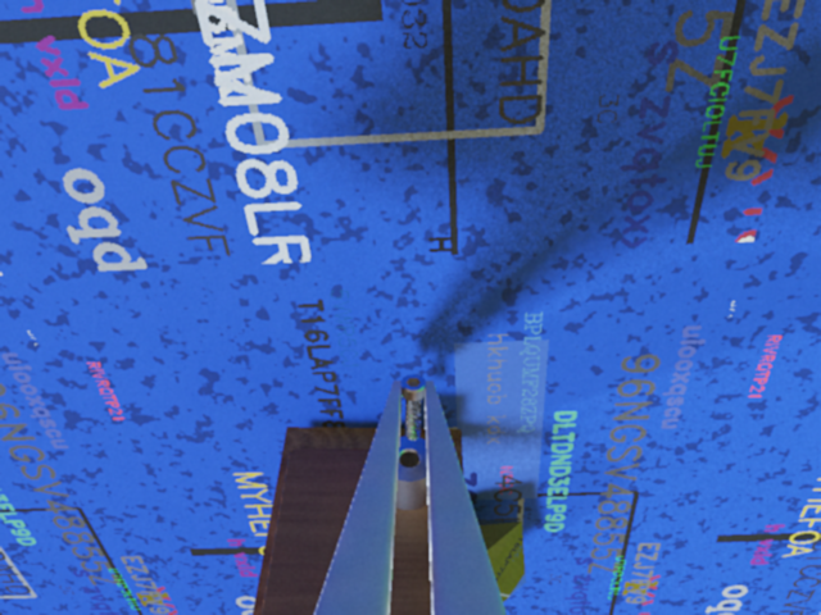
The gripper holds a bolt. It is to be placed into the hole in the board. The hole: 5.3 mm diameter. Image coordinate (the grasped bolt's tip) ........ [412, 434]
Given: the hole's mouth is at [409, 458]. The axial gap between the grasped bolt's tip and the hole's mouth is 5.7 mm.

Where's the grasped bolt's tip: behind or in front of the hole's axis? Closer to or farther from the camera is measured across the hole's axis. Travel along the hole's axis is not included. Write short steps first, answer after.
Leading end at [412, 434], hole at [409, 458]
Gap along the axis ≈ 5.7 mm
Pushed straight in, it lands at [412, 448]
Its miss has a component of 9.5 px away from the viewer
Scale that way ≈ 2.99 px/mm
Offset = 9.5 / 2.99 = 3.2 mm
=> behind
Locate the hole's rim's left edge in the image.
[399, 458]
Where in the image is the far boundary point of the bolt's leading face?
[412, 428]
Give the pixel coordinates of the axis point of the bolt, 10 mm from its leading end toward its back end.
[413, 408]
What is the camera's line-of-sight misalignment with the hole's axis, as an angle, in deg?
39 degrees
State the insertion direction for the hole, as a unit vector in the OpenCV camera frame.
[-0.01, 0.77, 0.64]
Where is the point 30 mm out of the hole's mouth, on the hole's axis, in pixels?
[409, 377]
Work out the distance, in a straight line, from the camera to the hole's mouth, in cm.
19.9 cm
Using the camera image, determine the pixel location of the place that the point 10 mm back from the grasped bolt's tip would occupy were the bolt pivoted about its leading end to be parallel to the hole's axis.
[413, 408]
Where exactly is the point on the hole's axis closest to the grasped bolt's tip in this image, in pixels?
[409, 444]
